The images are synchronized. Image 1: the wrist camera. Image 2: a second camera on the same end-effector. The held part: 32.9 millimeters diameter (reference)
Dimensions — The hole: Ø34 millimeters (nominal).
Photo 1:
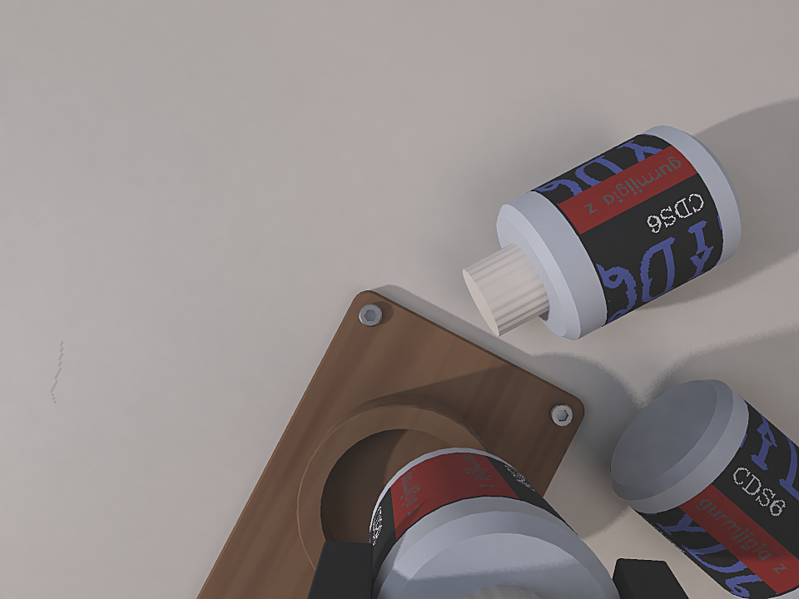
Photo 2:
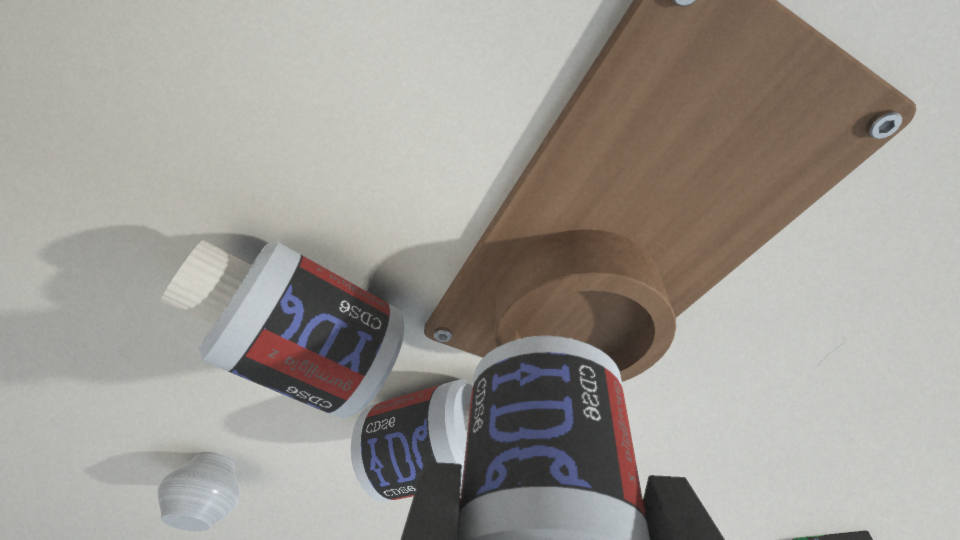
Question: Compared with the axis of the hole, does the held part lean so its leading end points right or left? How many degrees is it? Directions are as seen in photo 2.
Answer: Right, 2°
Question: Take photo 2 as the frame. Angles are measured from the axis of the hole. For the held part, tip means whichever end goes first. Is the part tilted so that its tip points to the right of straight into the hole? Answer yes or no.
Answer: yes
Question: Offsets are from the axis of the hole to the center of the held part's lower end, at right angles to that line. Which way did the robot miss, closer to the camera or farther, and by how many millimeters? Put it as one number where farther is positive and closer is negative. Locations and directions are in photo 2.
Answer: -2.3 mm
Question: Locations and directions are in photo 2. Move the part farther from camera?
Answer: Yes
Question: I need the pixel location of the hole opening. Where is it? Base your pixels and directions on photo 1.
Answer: (401, 510)
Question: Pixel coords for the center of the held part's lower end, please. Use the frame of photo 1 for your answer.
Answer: (456, 532)
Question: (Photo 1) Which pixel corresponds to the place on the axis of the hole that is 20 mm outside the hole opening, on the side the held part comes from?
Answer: (403, 548)
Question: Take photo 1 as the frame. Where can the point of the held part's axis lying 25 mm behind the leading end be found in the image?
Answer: (480, 594)
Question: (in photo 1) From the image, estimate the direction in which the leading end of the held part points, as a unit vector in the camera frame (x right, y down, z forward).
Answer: [-0.04, 0.03, 1.00]
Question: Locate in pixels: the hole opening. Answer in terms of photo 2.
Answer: (583, 339)
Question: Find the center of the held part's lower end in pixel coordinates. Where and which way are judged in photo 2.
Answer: (545, 376)
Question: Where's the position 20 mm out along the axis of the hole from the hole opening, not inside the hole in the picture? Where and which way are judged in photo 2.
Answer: (595, 411)
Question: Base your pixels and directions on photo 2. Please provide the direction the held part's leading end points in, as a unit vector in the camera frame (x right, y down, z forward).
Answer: [0.08, -0.67, 0.74]
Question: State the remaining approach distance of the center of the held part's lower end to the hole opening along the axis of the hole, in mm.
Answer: 11.5 mm
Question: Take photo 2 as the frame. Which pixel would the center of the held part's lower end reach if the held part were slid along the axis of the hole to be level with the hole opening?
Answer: (542, 338)
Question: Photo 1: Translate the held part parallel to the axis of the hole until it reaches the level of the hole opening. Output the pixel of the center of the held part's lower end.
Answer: (450, 512)
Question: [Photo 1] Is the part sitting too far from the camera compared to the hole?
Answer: Yes
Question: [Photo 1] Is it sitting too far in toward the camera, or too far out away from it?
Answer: Too far out away from it
